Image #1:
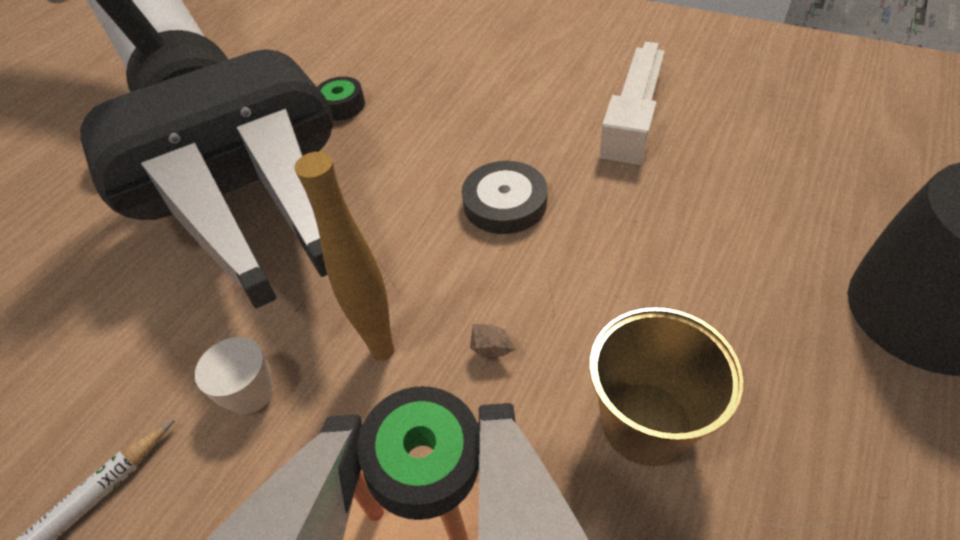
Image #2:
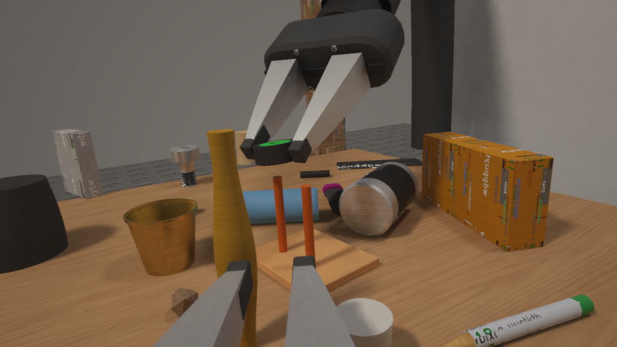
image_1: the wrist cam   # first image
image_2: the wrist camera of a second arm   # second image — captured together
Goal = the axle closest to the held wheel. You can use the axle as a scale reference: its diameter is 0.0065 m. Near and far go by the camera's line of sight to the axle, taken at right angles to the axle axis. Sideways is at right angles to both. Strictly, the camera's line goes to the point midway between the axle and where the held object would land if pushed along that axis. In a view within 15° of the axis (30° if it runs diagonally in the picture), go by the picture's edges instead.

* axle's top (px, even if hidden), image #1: (440, 485)
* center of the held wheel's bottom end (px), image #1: (422, 461)
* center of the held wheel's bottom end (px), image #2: (277, 161)
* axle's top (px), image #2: (277, 176)
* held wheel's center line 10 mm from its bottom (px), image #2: (275, 147)
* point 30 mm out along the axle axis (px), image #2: (273, 135)
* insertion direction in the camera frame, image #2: [0.06, 0.97, 0.25]
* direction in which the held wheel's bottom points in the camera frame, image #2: [0.14, 0.97, 0.20]
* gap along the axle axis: 12.4 mm
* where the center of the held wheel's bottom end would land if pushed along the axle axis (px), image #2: (279, 178)
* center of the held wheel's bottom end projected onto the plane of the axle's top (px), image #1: (428, 477)
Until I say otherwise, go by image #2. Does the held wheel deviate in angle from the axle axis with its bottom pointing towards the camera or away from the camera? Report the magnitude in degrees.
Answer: towards, 3°
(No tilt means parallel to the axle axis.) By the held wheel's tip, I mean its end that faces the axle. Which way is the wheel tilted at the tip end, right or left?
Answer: Right
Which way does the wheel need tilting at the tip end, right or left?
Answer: Left
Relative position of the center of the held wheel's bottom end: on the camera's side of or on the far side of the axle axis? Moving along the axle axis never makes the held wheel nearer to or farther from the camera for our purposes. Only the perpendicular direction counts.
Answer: camera's side
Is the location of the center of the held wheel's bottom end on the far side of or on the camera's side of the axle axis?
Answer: camera's side
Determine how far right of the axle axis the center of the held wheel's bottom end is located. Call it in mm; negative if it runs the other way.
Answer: 1.3
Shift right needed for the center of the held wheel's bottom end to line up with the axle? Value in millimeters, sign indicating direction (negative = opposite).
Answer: -1.3
